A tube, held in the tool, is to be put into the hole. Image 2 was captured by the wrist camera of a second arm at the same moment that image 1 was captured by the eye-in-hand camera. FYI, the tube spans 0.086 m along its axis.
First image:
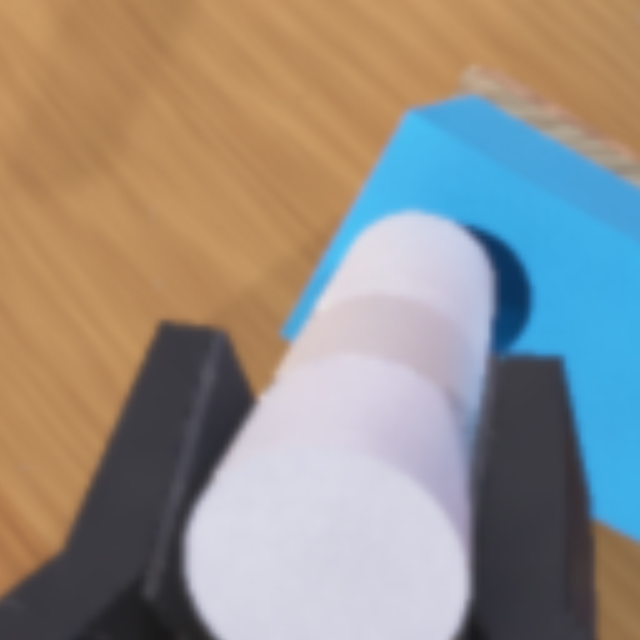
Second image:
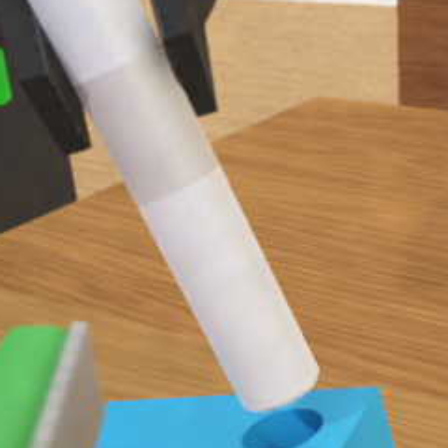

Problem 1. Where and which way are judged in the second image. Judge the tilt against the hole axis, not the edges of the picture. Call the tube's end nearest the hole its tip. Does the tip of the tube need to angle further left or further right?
Further left
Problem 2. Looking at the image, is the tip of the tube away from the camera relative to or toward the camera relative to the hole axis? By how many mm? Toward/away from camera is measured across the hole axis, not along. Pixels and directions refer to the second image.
Toward, 2.7 mm
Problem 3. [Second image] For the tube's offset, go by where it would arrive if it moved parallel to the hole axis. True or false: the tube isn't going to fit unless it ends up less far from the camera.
False
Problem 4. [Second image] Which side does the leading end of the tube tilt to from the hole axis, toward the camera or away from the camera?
Toward
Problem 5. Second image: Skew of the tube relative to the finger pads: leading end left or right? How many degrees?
Right, 8.9°
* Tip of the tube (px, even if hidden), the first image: (418, 283)
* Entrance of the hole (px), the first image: (459, 294)
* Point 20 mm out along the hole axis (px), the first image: (419, 326)
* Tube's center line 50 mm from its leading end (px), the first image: (377, 408)
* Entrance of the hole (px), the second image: (282, 430)
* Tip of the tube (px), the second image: (282, 390)
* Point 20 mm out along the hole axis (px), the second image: (252, 338)
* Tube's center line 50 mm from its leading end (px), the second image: (158, 146)
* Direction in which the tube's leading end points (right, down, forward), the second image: [0.41, 0.84, 0.35]
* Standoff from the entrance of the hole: 9.3 mm
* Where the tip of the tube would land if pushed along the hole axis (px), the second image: (295, 432)
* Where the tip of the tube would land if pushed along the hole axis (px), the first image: (436, 270)
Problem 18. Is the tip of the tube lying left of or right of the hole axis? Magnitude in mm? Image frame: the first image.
Left, 2.5 mm
